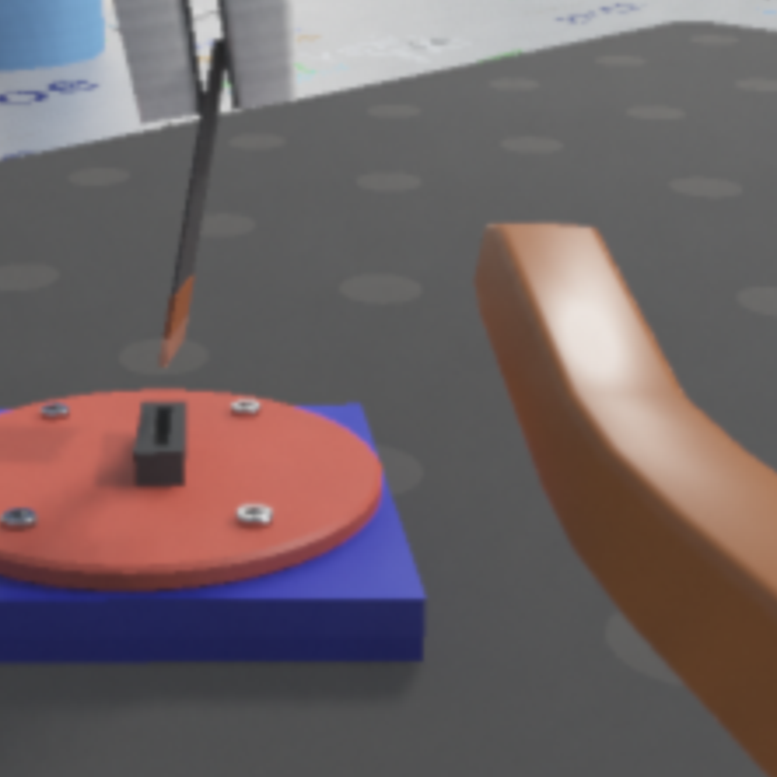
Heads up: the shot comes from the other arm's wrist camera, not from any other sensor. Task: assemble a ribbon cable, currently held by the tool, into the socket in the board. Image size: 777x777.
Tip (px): (171, 352)
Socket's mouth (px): (161, 425)
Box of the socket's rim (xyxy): [151, 406, 170, 446]
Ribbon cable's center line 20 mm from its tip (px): (193, 214)
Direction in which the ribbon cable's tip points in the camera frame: [-0.15, 0.95, 0.27]
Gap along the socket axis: 9 mm
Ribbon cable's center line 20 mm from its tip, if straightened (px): (167, 212)
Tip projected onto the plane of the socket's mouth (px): (173, 413)

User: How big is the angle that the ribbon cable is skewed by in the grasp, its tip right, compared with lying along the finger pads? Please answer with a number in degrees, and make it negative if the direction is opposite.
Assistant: -17.6

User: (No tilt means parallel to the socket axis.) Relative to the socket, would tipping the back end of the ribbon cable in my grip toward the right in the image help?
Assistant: No

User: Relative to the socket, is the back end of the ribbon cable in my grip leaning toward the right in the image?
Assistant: Yes

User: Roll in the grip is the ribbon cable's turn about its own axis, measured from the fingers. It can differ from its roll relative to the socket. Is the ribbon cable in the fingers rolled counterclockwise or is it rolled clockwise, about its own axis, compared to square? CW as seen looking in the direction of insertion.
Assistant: Clockwise

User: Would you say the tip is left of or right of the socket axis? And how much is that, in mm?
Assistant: 2 mm right
